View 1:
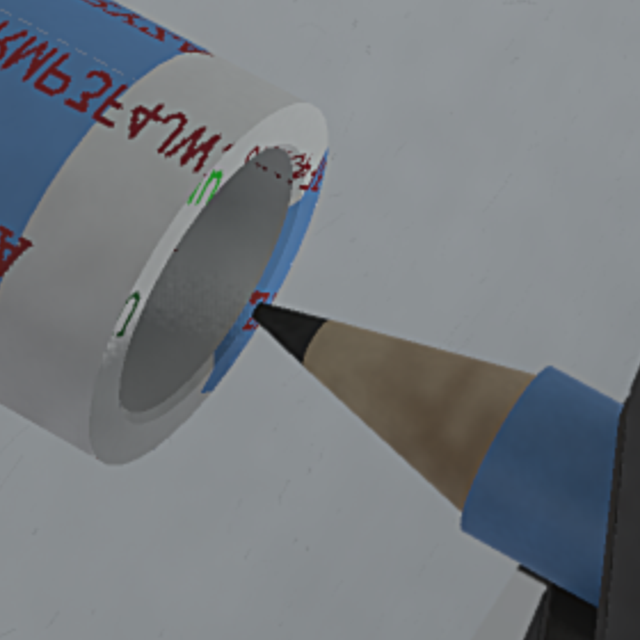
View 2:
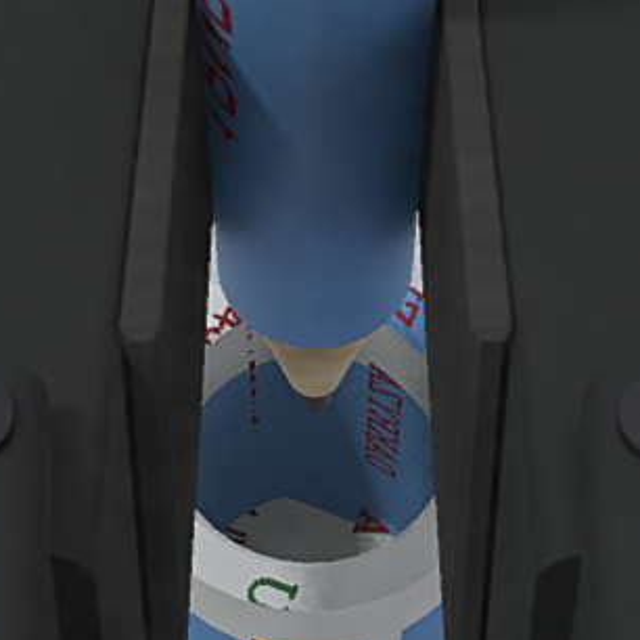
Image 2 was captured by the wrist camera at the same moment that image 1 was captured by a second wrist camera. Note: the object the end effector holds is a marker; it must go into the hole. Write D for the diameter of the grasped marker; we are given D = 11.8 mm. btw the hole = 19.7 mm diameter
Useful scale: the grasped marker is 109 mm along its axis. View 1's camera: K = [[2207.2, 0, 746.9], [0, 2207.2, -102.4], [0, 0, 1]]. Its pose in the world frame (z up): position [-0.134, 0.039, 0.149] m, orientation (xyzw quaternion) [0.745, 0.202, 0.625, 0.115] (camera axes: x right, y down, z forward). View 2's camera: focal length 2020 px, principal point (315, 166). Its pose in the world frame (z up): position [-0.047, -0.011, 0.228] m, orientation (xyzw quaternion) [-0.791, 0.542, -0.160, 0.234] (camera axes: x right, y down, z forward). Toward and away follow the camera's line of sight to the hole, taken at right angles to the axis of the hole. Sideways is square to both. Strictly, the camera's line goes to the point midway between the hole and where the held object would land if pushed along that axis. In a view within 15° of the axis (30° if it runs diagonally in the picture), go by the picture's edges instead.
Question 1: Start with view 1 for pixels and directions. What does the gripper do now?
It's lined up and straight, so guide it straight in.
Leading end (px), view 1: (256, 309)
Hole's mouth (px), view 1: (215, 282)
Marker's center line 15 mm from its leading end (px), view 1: (449, 415)
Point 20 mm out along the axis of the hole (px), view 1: (472, 422)
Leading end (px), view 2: (314, 405)
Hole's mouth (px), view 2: (310, 426)
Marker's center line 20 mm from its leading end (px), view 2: (315, 257)
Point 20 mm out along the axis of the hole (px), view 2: (309, 284)
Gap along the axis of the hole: 3.4 mm
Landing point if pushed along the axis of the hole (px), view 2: (314, 427)
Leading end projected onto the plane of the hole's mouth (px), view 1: (214, 286)
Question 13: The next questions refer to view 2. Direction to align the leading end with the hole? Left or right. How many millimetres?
0.3 mm left
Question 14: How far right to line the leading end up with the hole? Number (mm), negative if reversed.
-0.3
